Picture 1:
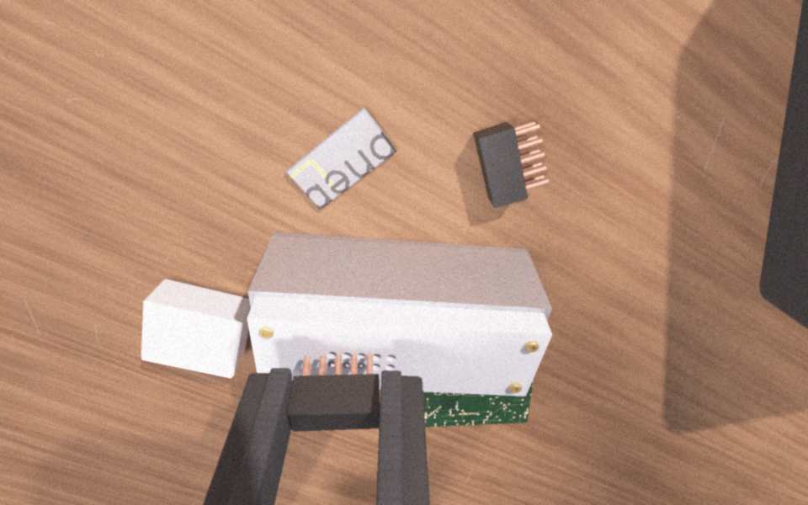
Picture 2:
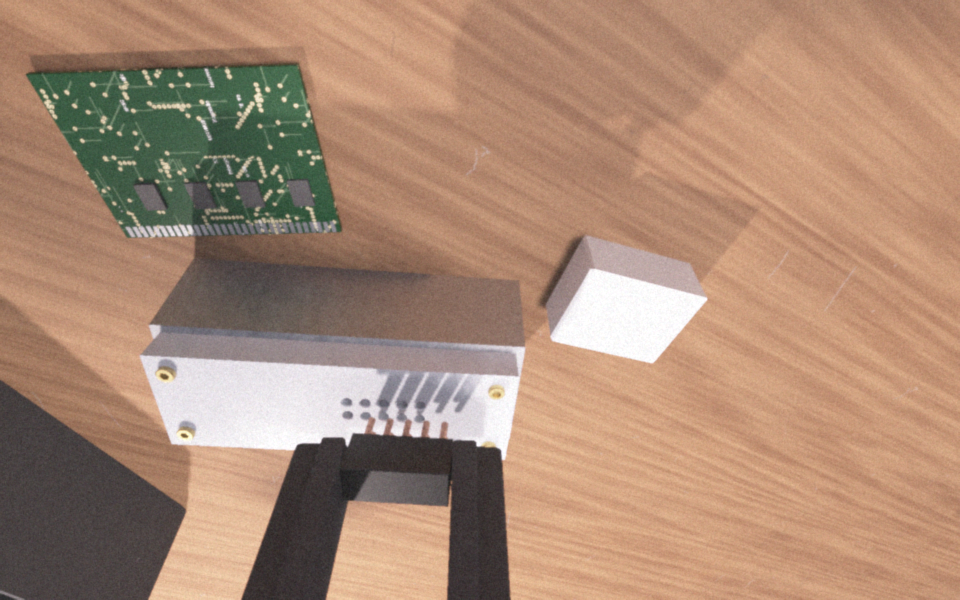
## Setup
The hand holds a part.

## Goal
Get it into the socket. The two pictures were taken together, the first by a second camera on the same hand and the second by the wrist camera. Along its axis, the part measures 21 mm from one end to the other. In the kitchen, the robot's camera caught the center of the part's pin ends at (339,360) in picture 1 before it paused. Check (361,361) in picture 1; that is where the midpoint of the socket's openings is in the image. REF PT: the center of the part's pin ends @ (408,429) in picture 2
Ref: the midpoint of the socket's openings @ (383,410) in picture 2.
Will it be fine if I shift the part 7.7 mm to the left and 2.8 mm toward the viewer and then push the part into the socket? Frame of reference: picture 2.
Not yet. Tilt the part's tail end 4° to the right and 6° away from the viewer, pivoting on its leading end. Turn it 2° clockwise, as seen from its tail end. Then make that move, and push it straight in.

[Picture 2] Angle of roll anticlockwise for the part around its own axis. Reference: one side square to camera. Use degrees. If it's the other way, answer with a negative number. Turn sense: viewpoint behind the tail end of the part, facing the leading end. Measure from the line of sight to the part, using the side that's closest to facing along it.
11
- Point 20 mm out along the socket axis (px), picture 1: (356,413)
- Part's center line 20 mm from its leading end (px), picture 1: (335,418)
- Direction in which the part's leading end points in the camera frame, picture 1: [-0.06, -0.68, 0.73]
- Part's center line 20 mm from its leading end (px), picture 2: (395,484)
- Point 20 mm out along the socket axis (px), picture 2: (372,469)
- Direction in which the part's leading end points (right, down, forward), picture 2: [0.03, -0.45, 0.89]
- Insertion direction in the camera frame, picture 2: [-0.02, -0.55, 0.84]
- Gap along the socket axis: 2.9 mm
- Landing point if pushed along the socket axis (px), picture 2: (409,421)
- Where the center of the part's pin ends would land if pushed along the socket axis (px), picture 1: (340,353)
